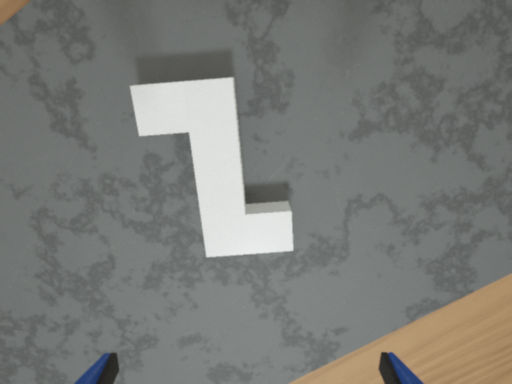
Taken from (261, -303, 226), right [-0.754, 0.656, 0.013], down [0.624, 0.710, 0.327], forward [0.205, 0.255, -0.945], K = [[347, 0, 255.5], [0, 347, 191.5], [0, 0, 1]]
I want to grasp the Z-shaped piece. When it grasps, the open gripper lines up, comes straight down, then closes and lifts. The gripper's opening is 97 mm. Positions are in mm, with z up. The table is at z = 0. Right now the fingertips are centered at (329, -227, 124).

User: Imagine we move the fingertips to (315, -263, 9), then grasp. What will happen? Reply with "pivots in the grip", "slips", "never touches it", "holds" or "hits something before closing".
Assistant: holds

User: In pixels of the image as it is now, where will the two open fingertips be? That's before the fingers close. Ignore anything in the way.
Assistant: (154, 177) and (303, 178)
